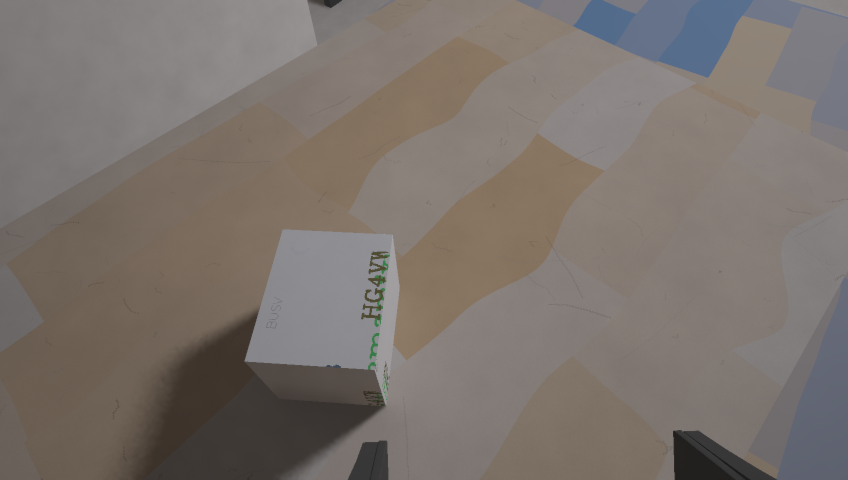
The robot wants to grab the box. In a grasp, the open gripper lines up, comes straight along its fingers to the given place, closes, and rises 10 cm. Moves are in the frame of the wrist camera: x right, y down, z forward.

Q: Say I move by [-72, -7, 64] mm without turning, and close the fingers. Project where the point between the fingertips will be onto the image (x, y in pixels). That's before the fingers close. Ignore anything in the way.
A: [311, 370]

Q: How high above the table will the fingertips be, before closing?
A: 37 mm

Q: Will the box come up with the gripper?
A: Yes.

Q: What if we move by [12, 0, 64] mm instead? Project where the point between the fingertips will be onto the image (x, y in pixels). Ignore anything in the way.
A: [524, 387]

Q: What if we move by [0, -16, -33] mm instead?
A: [567, 456]

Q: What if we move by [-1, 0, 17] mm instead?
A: [515, 435]

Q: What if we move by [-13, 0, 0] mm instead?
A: [480, 461]

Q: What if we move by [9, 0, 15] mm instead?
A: [550, 437]

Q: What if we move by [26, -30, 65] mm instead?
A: [559, 309]
